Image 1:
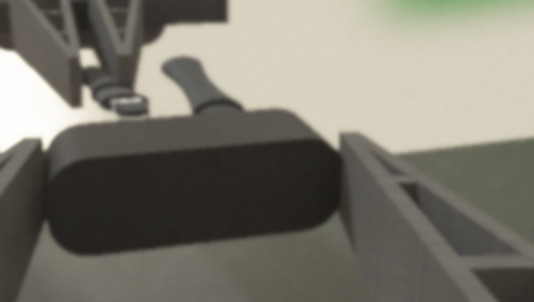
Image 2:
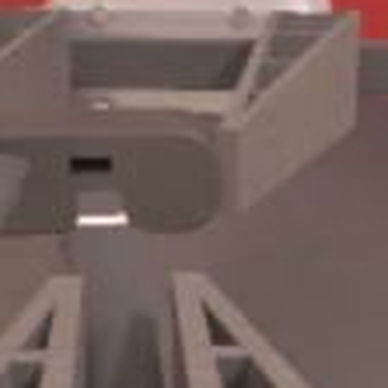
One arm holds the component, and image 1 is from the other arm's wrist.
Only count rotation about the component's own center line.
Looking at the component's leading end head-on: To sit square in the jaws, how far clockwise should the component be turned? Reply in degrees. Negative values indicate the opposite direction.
0
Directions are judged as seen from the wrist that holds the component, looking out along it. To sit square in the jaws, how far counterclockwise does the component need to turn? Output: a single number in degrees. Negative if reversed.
0
